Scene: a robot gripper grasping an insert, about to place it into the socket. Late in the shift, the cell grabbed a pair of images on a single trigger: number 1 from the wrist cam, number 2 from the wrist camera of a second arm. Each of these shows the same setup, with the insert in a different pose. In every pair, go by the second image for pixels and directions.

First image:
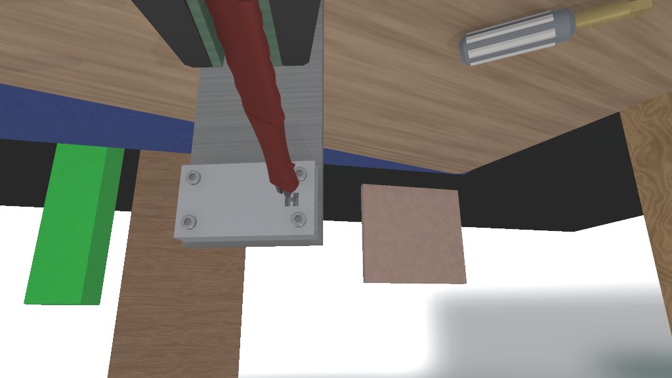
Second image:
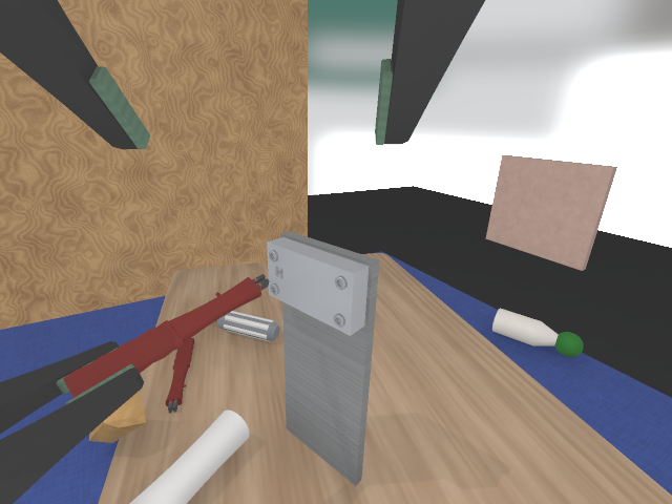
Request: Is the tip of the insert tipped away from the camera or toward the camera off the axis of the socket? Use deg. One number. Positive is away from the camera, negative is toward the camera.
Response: -8

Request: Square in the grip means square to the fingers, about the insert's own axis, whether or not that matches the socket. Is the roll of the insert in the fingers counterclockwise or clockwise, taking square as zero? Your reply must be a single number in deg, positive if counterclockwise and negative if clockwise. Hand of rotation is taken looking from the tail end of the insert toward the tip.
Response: -31

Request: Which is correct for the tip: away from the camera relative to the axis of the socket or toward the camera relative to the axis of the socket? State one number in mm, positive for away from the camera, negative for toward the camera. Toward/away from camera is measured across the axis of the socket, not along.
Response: 0.4

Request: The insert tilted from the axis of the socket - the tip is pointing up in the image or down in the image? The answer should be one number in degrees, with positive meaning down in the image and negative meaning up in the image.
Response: -8

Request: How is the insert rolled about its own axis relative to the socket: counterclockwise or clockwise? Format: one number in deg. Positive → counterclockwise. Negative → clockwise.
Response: -31
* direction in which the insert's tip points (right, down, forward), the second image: [0.68, -0.41, 0.61]

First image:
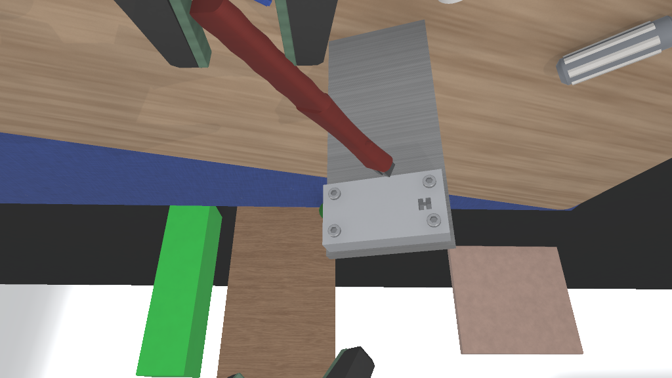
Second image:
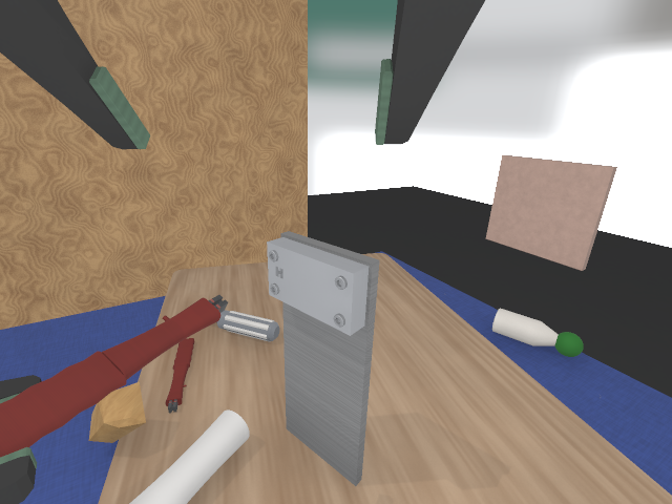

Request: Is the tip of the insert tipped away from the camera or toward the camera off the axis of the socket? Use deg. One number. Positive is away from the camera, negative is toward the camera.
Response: 14

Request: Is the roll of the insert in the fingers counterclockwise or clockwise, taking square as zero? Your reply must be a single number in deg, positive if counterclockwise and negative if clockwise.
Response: -29

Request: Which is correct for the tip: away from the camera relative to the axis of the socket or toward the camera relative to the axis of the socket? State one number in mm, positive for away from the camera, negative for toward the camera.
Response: -9.0

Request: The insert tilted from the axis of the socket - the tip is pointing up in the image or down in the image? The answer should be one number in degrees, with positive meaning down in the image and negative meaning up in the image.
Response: -7

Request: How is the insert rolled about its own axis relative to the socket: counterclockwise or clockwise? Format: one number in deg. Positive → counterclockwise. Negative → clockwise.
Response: -30
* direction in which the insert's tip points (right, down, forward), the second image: [0.42, -0.28, 0.86]

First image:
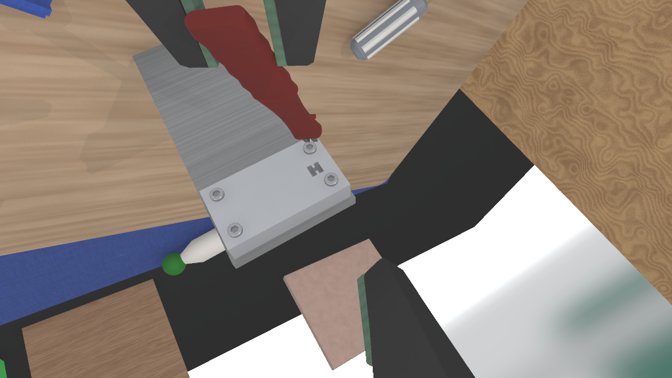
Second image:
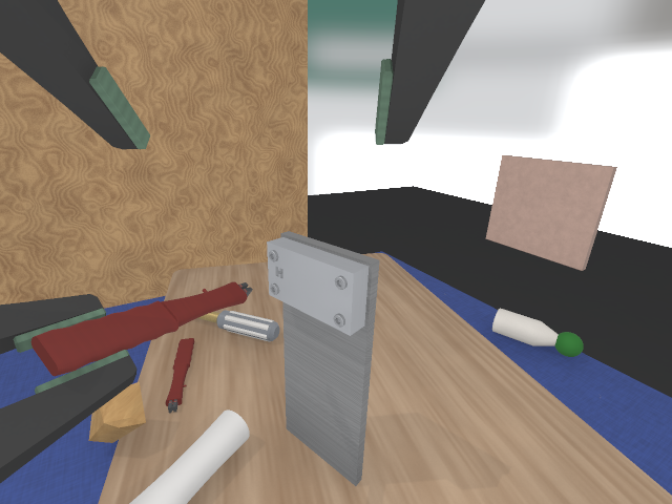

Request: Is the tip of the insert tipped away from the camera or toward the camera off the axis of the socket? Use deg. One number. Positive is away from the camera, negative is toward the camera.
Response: 21

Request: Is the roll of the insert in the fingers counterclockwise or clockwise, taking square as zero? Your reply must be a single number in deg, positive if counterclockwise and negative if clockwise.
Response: 1

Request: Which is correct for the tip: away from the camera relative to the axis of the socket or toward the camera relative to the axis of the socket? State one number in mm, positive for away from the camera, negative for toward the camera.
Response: 3.2

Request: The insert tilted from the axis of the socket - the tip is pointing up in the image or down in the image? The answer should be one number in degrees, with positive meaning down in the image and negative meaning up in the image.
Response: 2

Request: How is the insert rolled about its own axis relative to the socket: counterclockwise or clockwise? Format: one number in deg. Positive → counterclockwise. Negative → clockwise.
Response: -31
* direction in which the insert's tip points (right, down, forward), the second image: [0.38, -0.10, 0.92]

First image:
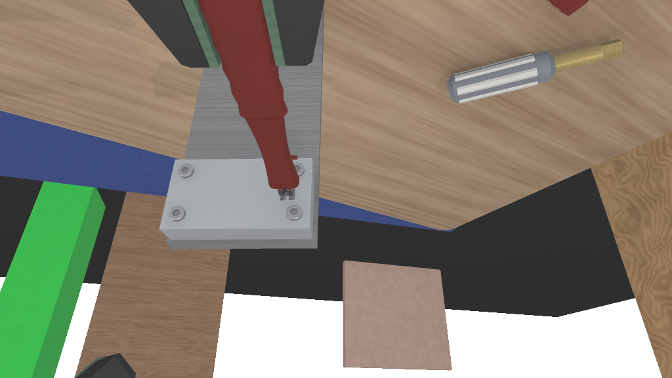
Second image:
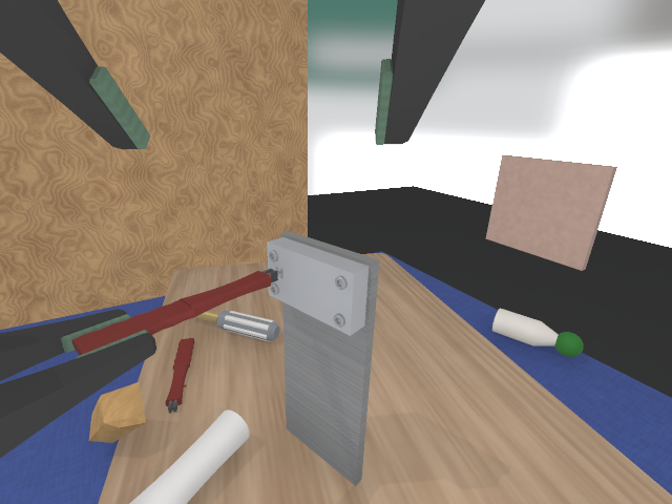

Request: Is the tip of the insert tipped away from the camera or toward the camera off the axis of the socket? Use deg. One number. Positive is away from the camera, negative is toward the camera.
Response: 0

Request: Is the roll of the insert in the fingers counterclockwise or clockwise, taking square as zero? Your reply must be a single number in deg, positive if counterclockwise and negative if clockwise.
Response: 0

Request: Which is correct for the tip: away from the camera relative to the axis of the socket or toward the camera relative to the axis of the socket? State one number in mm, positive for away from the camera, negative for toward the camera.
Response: 0.0

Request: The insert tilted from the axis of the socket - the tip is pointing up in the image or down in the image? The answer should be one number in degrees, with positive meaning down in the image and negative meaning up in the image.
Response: 0

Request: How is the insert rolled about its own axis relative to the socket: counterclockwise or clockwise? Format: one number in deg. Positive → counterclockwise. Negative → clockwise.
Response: 0
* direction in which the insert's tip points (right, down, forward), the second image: [0.65, -0.25, 0.72]

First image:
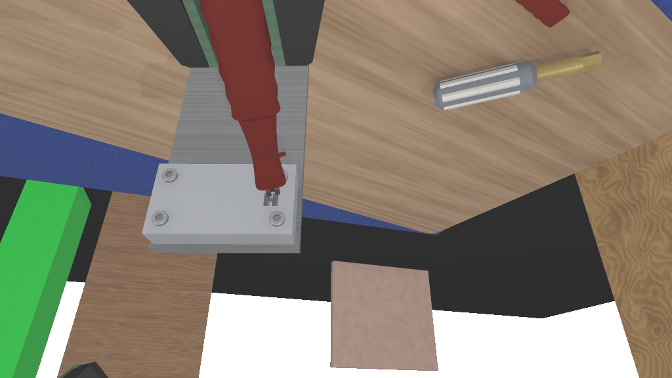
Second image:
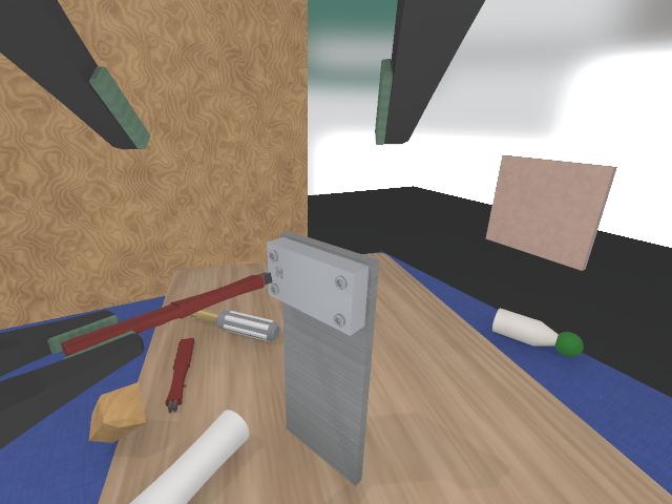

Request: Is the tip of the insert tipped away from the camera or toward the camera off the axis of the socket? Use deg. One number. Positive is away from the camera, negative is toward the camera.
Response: -2

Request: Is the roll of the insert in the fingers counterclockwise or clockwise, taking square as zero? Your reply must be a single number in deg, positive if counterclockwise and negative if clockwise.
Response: 16

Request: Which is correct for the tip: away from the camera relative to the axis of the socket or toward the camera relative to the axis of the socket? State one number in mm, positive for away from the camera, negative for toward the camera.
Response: 1.6

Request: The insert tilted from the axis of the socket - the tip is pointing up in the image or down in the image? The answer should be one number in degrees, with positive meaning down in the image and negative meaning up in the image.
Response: 1

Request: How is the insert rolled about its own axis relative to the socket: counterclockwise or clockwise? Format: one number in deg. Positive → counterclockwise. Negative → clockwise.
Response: 16
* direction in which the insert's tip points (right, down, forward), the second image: [0.68, -0.24, 0.69]
